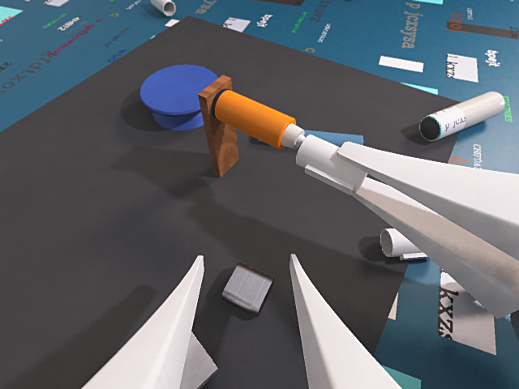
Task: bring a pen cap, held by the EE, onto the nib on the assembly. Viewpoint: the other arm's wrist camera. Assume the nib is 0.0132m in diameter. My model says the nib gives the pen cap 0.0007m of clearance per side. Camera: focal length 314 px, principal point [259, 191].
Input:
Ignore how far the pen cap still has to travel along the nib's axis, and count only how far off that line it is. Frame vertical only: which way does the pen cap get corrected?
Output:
Toward the top
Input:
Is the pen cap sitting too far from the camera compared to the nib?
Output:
No
